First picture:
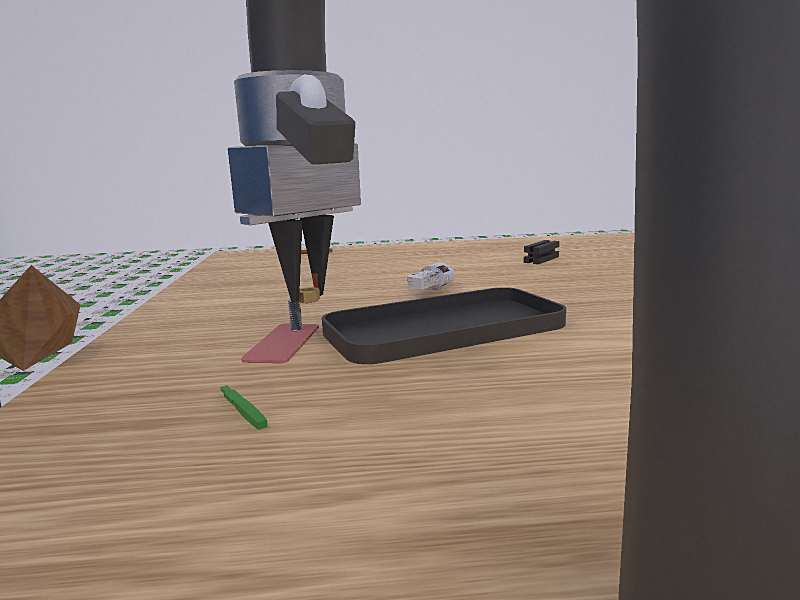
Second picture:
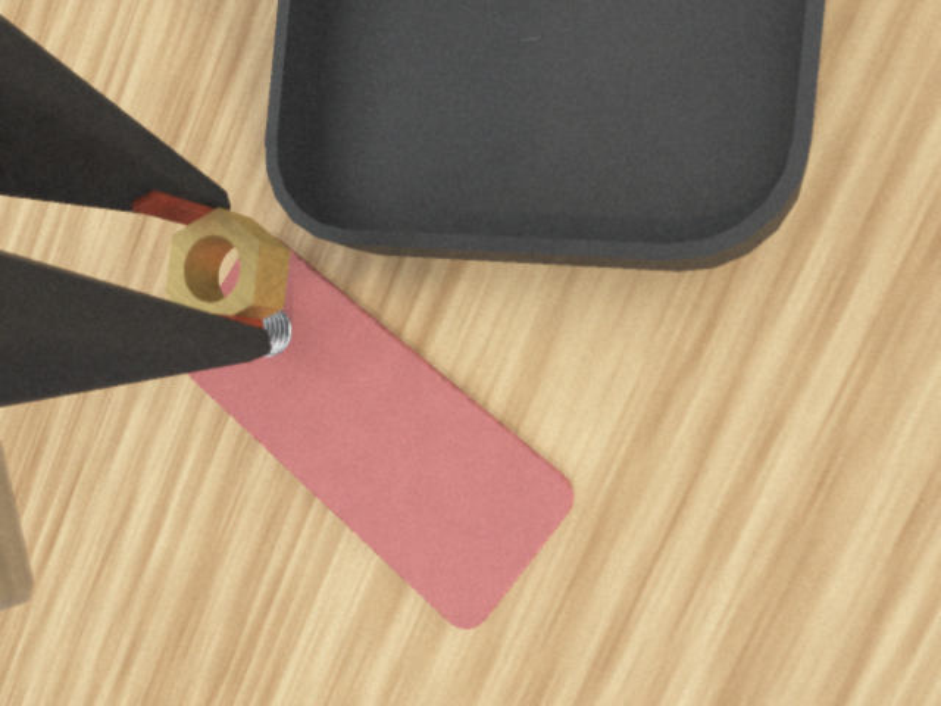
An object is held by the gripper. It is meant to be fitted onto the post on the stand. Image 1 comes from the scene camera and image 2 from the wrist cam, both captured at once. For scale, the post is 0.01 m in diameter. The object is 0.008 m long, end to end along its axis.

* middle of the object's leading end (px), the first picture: (308, 300)
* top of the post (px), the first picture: (293, 299)
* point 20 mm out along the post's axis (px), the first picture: (291, 274)
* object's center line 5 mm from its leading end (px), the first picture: (307, 294)
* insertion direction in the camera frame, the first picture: [0.03, 0.96, 0.27]
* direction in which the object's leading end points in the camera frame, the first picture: [0.03, 0.96, 0.27]
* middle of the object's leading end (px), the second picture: (245, 275)
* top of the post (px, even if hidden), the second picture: (185, 322)
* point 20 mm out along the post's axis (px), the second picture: (91, 313)
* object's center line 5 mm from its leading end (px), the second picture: (226, 271)
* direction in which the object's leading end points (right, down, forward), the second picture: [0.35, 0.03, 0.94]
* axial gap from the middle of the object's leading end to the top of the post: 0.04 cm
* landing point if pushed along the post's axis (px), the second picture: (246, 275)
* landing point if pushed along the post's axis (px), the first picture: (308, 301)

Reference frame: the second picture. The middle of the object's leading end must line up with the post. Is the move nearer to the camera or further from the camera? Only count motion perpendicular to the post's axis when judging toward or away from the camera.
further

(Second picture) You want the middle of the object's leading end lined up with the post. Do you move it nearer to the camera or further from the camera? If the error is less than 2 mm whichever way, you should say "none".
further

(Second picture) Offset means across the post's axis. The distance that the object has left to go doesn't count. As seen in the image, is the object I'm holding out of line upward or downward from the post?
upward

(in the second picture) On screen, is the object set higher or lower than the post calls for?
higher

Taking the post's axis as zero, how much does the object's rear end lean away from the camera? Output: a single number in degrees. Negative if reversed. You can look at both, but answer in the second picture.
0
